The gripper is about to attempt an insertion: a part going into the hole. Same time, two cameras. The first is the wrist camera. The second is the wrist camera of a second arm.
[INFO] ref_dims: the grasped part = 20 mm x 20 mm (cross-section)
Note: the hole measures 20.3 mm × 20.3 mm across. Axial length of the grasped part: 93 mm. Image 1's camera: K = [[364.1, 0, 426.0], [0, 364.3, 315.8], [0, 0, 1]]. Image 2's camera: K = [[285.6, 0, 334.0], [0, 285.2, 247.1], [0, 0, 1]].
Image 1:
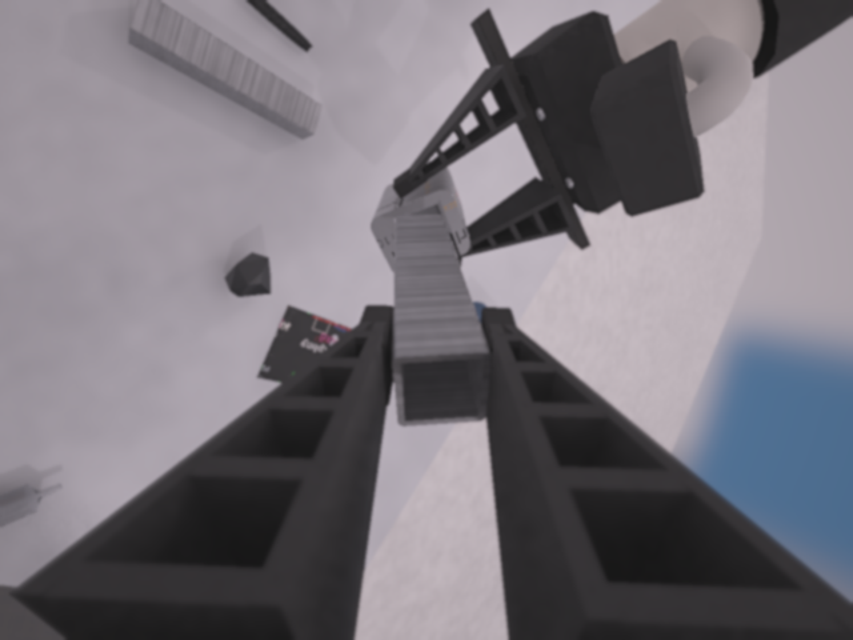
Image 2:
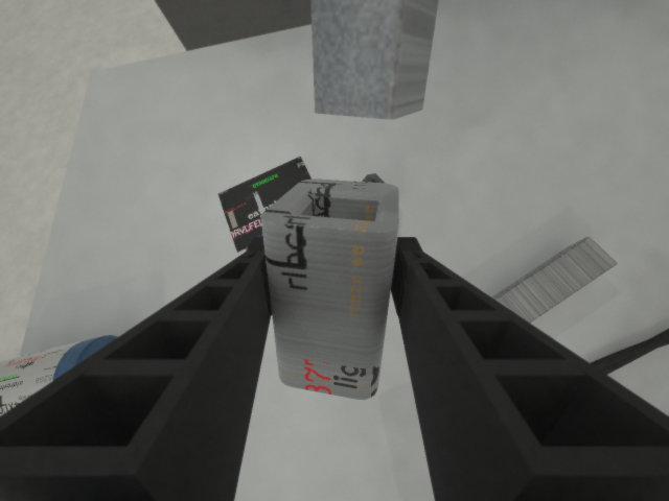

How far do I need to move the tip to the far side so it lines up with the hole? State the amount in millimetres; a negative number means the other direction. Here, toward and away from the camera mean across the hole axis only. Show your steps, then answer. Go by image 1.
Image 1: tip at (419, 238), hole at (425, 232)
Image 2: tip at (370, 111), hole at (341, 202)
Let g be the gap along the axis, d the offset away from image 1's camera, and s the offset to the right in image 1
s ≈ -2.5 mm
In image 1 it looks 2.8 mm out along the axis: 0.36 g + 0.93 d + 0.02 s = 2.8
In image 2 it looks 22.0 mm out along the axis: 0.95 g + 0.18 d - 0.26 s = 22.0
Solving: g = 23.6 mm, d = -6.1 mm
Answer: +6.1
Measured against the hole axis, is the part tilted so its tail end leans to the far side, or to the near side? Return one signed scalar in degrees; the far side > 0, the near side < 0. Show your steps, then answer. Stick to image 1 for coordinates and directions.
If it were straight, the part would be seen about 22° from end-on
It's seen about 20° from end-on
Its tail end leans 22 - 20 = 2° to the near side, so its tip points to the far side
Answer: -2
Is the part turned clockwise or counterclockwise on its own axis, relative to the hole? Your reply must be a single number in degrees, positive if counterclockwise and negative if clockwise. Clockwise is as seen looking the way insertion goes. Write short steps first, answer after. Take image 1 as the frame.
Across its tip, its midline runs from (396, 239) to (443, 237)
Matched to the hole, that would run from (398, 247) to (441, 229)
So it's rolled about 21° clockwise
Answer: -21
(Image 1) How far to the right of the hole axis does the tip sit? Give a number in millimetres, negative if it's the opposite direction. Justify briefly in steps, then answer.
Tip at (419, 238), hole at (425, 232)
Gap along the axis ≈ 23.6 mm
Pushed straight in, it lands at (421, 219)
Its miss has a component of 5.1 px left
Scale that way ≈ 2.05 px/mm
Offset = 5.1 / 2.05 = 2.5 mm
Answer: -2.5
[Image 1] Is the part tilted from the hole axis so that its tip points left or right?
left
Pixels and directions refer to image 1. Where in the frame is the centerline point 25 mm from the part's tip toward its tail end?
(423, 262)
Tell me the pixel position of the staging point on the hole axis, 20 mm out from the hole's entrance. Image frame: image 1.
(424, 248)
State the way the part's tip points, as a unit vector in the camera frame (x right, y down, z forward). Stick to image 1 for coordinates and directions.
[-0.07, -0.53, 0.84]
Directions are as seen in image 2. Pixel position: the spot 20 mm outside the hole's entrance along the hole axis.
(343, 126)
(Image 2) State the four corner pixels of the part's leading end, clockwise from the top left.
(312, 113), (354, 104), (424, 109), (393, 119)
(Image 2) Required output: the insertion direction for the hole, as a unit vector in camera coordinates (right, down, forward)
[-0.01, 0.89, 0.46]
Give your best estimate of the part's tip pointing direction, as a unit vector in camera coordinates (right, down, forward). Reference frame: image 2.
[0.00, 0.85, 0.53]
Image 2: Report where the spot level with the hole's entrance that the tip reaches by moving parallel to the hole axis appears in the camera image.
(364, 204)
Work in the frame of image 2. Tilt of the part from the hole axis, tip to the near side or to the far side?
far side
